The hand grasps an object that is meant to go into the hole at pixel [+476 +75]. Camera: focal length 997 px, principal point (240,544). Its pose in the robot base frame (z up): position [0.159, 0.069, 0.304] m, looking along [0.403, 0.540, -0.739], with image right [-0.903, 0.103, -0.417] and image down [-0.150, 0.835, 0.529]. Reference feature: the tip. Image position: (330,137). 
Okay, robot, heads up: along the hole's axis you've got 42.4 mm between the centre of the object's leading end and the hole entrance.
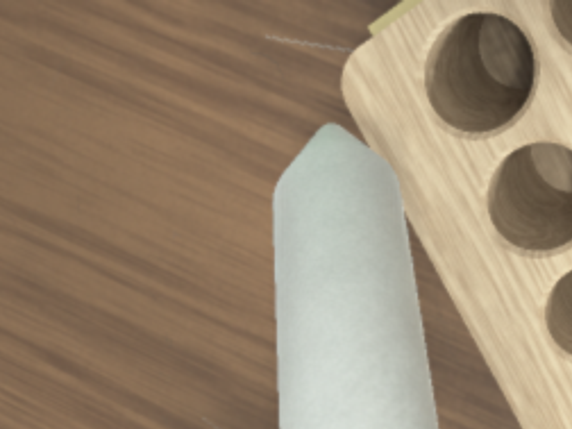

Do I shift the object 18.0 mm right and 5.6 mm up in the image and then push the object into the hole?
No. Swing the object's rear end 23.3° left and 18.3° up in the image, pivoting on its tip. Then make that move, and guide it straight in.

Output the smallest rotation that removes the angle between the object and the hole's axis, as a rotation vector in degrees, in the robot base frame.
[21, 21, 0]

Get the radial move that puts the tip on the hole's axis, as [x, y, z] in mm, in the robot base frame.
[-18.5, -3.5, 0.0]

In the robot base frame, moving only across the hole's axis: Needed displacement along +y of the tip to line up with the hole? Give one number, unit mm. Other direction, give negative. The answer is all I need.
-3.5

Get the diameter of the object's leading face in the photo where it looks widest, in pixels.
30 px

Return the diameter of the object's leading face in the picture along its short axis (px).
27 px

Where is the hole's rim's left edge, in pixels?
(422,70)

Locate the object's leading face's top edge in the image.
(331,123)

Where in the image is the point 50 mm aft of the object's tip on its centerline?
(346,307)

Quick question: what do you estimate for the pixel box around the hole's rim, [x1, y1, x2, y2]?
[422, 13, 533, 133]

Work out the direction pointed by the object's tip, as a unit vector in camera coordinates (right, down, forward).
[0.00, -0.81, 0.59]

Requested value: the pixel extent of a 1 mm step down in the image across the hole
5.0

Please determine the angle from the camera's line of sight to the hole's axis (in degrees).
16.0°

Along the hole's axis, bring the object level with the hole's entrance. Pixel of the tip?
(395,95)
